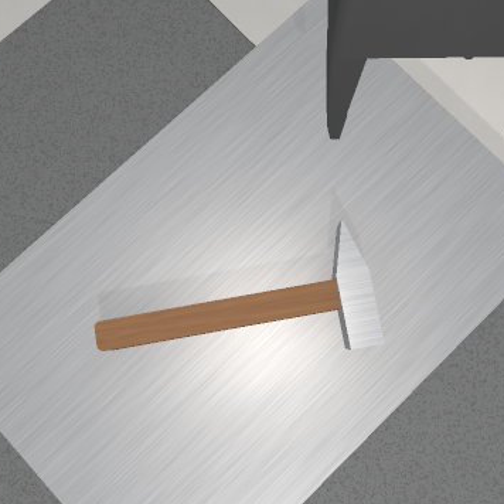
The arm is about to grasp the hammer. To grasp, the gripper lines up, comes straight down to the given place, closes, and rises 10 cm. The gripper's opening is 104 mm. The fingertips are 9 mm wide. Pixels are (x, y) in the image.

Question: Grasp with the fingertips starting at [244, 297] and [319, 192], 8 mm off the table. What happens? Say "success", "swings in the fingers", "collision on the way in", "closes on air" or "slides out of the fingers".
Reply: collision on the way in
